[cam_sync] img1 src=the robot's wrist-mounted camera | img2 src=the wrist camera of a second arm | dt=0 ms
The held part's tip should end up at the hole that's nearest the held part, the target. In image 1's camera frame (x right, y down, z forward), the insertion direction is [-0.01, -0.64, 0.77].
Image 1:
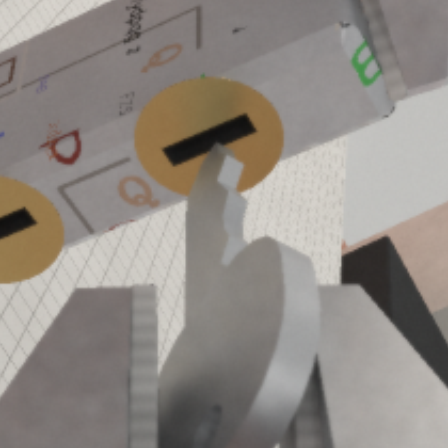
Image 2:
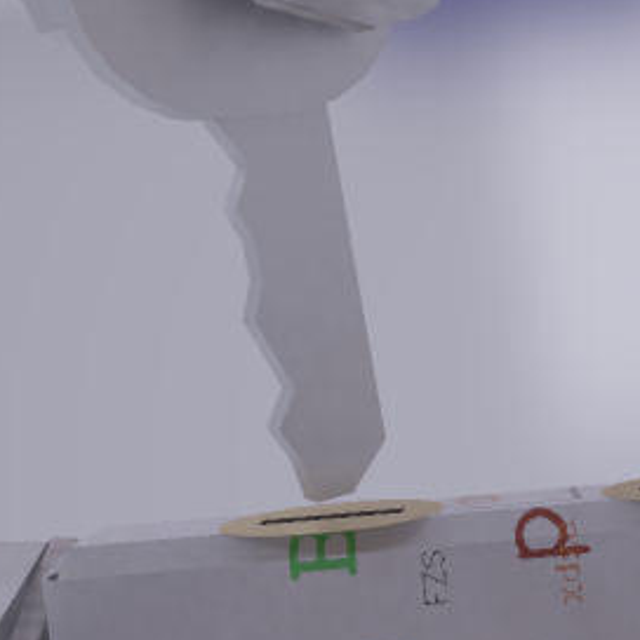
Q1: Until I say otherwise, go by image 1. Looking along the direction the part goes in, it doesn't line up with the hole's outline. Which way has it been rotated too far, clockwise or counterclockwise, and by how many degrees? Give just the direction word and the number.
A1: counterclockwise 32
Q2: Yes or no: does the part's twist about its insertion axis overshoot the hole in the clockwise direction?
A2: No
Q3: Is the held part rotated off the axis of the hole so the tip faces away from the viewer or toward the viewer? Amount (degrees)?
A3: away, 9°
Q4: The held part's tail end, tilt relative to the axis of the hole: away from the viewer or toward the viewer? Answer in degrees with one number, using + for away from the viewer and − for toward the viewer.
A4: -9
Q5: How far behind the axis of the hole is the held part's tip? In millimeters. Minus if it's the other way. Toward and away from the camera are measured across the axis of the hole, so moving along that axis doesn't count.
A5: +1.1
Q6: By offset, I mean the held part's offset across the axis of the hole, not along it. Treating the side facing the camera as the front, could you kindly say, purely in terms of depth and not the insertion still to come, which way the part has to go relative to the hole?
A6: Toward the front
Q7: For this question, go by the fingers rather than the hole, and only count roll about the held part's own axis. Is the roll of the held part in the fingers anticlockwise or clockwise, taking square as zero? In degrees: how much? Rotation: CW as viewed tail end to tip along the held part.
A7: clockwise, 30°
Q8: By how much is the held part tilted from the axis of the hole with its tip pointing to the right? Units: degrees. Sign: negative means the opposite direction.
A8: 0
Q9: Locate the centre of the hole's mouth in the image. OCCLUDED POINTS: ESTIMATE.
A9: (209, 140)
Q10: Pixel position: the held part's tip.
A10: (217, 156)
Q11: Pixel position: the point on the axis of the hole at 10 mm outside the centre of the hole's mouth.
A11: (209, 203)
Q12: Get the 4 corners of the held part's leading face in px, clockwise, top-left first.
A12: (216, 141), (233, 151), (219, 171), (202, 162)
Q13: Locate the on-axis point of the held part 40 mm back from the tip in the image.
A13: (224, 418)
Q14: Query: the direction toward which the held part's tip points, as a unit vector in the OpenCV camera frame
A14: [-0.01, -0.51, 0.86]
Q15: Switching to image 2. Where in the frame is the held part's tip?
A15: (329, 495)
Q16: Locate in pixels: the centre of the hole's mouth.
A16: (332, 517)
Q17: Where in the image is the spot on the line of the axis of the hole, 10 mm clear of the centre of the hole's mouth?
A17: (318, 367)
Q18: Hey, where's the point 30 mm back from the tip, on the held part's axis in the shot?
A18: (242, 37)
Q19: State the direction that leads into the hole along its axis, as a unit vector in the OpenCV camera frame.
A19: [0.07, 0.99, 0.10]
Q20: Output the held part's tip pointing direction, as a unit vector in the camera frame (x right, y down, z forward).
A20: [0.13, 0.96, 0.24]
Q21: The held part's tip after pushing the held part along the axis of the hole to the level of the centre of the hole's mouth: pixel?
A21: (331, 514)
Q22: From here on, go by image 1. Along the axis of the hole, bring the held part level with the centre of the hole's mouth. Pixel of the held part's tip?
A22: (217, 148)
